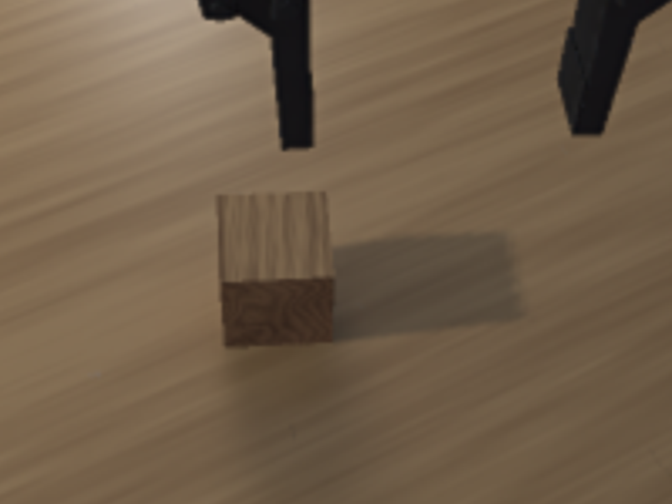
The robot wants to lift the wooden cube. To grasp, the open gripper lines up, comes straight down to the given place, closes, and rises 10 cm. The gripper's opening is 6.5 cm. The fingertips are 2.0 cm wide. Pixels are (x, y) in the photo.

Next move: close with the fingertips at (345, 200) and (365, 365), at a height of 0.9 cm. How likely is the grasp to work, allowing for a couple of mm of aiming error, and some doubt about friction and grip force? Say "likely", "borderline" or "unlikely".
borderline
